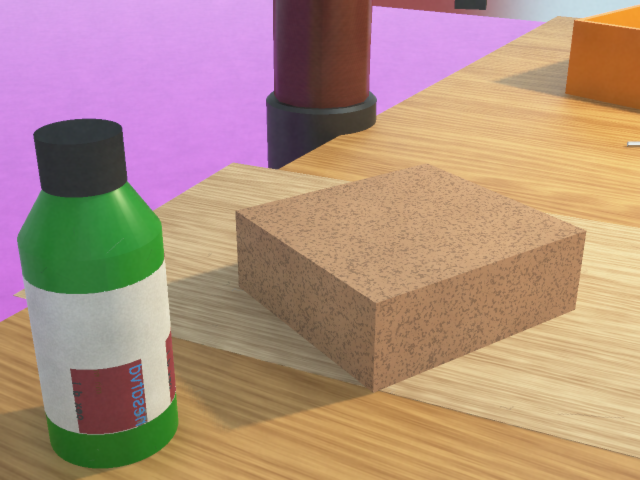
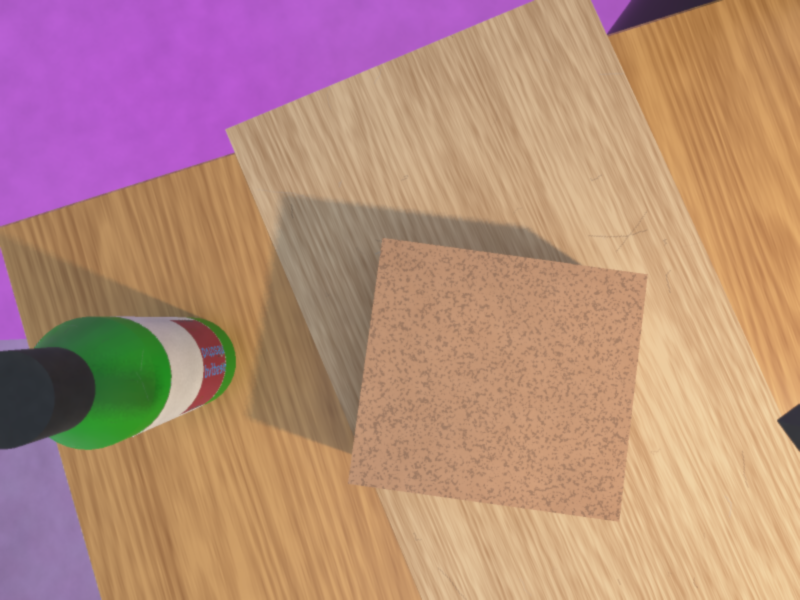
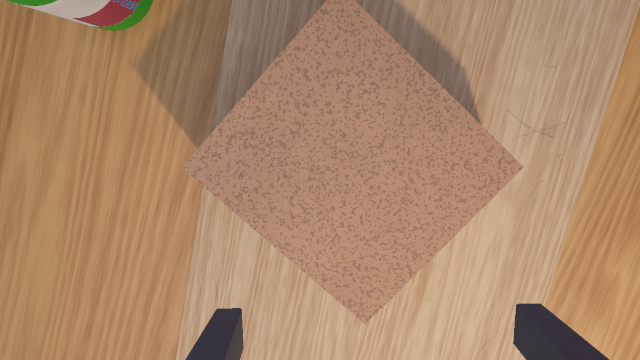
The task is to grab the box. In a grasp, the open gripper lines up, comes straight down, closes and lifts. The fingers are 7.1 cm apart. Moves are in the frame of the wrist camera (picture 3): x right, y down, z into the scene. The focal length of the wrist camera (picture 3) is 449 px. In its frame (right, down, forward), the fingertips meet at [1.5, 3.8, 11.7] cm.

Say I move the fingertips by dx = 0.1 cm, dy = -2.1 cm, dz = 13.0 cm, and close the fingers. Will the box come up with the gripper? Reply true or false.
false

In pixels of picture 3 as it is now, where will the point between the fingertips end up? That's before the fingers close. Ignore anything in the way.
[349, 211]
